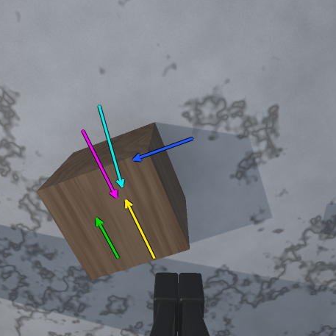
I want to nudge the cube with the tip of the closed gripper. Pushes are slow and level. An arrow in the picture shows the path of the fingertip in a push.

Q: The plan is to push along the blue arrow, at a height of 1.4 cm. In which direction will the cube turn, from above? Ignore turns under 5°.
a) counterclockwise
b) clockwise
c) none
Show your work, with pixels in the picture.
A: The push goes from (192, 138) to (134, 159).
In the picture, it goes mostly left.
The center of mass is at (124, 195). Projected to the push's height, it's at (128, 183).
The push's line passes above the center of mass.
Pushing left, above the center of mass, turns it counterclockwise.
Answer: a
